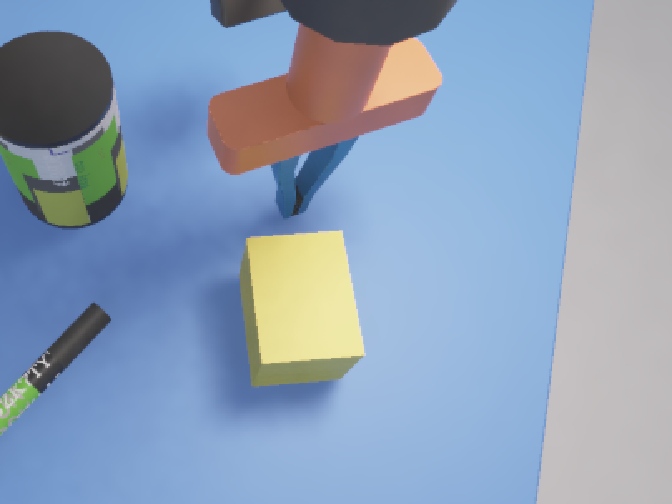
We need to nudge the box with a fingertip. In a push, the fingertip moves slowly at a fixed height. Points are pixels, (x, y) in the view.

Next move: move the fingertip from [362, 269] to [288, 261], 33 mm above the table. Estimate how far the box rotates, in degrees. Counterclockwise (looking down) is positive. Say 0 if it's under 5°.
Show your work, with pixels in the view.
In the view, it goes mostly left.
The center of mass is at [295, 311].
The push's line passes above the center of mass.
Pushing left, above the center of mass, turns it counterclockwise.
Answer: 42
